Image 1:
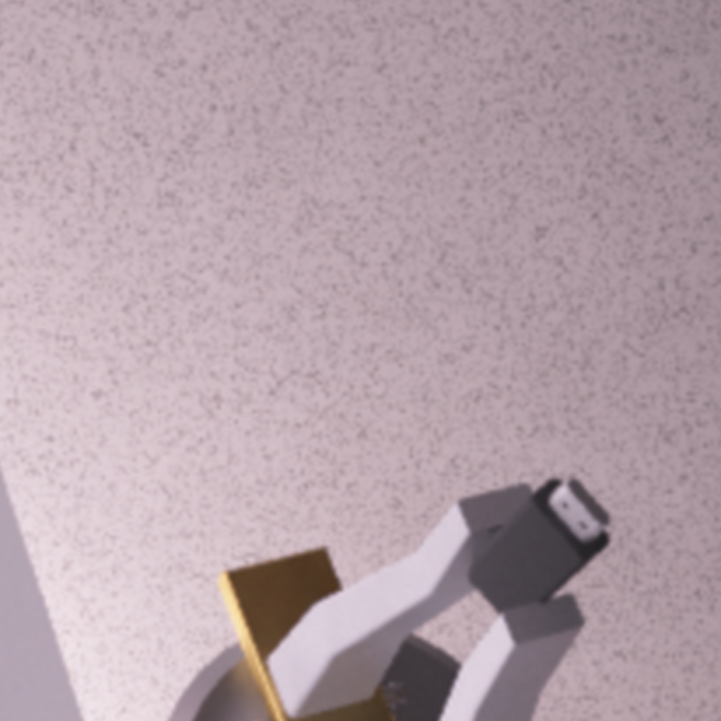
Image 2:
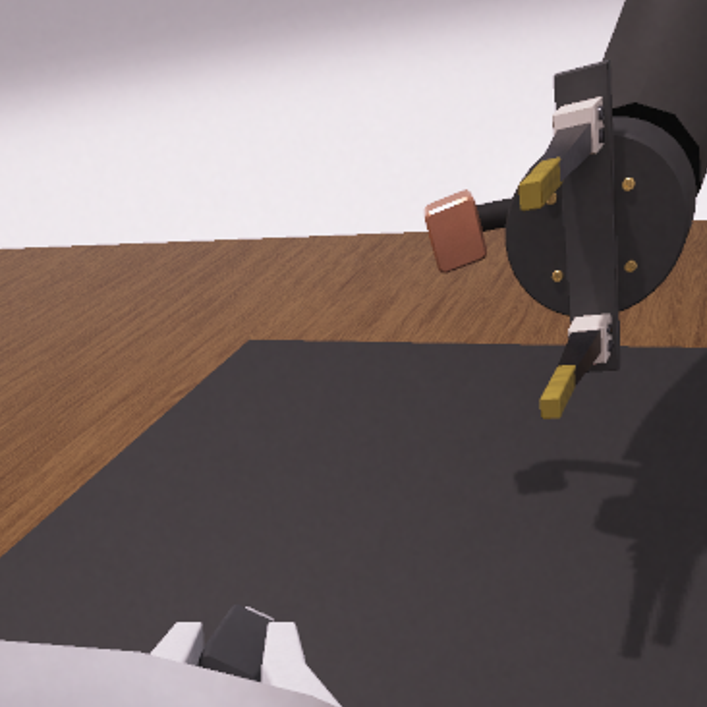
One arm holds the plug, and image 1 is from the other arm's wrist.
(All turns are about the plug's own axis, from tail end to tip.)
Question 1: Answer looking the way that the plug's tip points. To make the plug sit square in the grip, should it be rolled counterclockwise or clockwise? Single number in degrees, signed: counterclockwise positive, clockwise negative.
24

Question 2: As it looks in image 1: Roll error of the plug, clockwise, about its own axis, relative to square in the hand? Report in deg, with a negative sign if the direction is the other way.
-24

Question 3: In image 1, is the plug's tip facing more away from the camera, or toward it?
toward

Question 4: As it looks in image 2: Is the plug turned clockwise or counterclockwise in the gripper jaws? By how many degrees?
24° clockwise

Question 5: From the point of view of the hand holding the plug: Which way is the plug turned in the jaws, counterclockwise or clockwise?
clockwise
